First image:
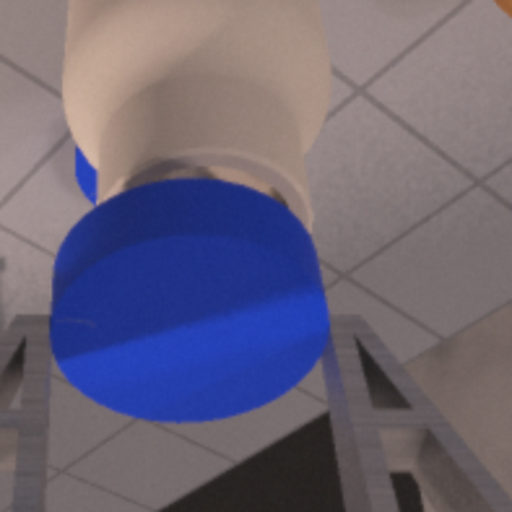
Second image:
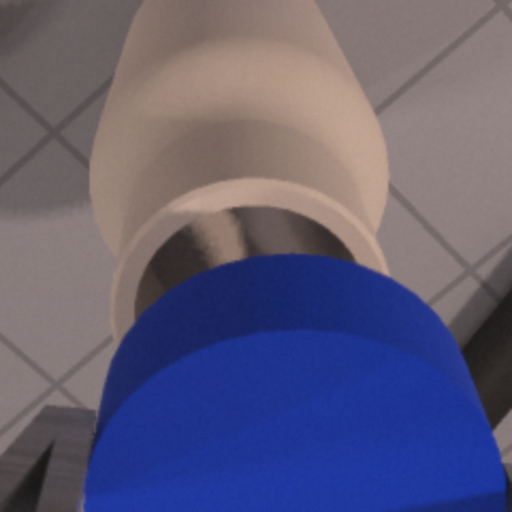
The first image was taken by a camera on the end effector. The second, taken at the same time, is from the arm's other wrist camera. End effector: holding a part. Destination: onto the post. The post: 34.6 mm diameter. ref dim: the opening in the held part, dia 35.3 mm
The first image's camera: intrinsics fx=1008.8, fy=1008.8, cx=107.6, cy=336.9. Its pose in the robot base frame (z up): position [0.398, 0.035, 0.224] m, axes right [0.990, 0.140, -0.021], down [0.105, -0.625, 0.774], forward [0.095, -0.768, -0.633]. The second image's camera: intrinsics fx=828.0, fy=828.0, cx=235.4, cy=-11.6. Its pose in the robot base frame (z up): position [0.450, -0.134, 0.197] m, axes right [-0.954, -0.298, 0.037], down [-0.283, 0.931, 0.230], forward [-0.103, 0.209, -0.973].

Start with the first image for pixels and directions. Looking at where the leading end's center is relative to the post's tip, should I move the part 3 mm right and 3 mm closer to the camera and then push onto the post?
Not yet. That move goes the wrong way. Swing the part's rear end 3° farther from the camera, pivoting on its leading end. Shift the part 3 mm right and 3 mm farther from the camera. Then slide it straight on.
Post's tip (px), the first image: (203, 234)
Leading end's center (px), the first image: (184, 280)
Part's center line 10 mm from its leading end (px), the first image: (188, 329)
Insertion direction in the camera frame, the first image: [0.02, -0.77, 0.63]
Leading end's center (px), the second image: (286, 412)
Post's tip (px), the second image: (251, 312)
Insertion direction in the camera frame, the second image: [-0.04, -0.23, 0.97]
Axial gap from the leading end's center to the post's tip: 13 mm
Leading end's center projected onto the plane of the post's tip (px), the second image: (276, 336)
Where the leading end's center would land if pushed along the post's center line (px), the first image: (182, 220)
